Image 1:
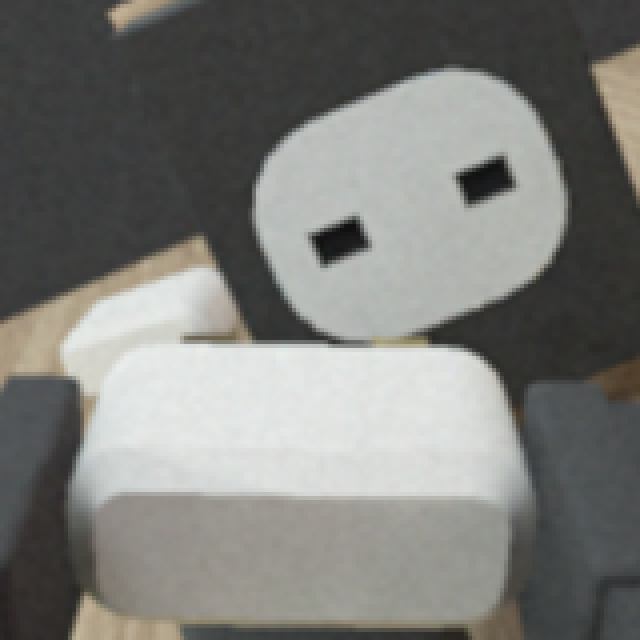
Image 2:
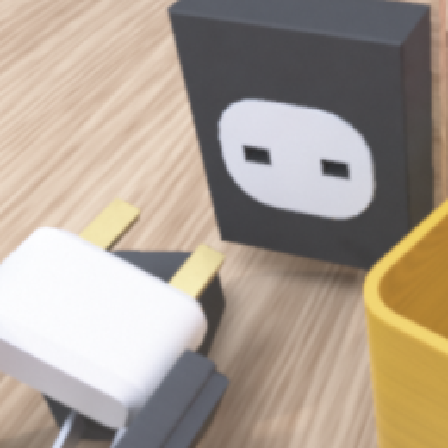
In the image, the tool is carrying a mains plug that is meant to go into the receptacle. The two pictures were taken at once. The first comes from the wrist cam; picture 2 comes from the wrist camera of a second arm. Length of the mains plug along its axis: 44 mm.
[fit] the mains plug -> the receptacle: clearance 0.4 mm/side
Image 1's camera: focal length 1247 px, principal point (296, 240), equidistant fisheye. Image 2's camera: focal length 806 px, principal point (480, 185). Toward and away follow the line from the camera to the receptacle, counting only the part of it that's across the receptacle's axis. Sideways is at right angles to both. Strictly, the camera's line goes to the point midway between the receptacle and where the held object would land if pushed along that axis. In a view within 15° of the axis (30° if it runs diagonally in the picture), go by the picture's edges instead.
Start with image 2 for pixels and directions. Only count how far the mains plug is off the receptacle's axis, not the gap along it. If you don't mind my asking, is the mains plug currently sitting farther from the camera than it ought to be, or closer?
farther

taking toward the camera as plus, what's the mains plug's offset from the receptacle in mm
-11.7 mm

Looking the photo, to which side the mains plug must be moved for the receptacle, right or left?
Right

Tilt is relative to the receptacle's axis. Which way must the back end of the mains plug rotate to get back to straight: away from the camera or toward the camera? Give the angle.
Toward the camera, 3°

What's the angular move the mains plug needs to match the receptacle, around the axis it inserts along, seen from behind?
24 degrees counterclockwise

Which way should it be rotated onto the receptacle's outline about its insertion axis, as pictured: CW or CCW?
CCW

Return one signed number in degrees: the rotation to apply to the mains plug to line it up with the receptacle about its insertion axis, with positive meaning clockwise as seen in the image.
-24
